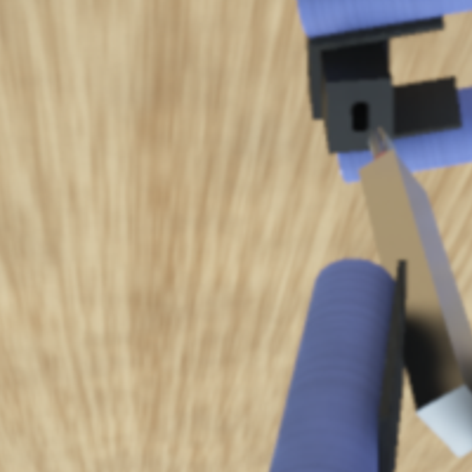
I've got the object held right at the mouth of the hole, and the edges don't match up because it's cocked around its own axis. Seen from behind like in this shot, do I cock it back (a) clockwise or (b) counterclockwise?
a
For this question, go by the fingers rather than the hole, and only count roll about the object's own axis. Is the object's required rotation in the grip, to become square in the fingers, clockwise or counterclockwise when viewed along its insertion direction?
Clockwise
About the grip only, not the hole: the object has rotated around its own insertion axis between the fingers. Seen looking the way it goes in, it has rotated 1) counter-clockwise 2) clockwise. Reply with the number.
1
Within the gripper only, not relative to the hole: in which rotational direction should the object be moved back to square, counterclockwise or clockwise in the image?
Clockwise
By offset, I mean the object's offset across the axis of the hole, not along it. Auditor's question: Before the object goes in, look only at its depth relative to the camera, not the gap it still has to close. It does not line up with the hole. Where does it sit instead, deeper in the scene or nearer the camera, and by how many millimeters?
Nearer the camera, 1 mm
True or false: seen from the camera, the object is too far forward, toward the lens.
True
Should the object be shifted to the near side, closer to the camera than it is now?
No
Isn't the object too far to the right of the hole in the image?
Yes
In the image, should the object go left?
Yes
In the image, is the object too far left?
No
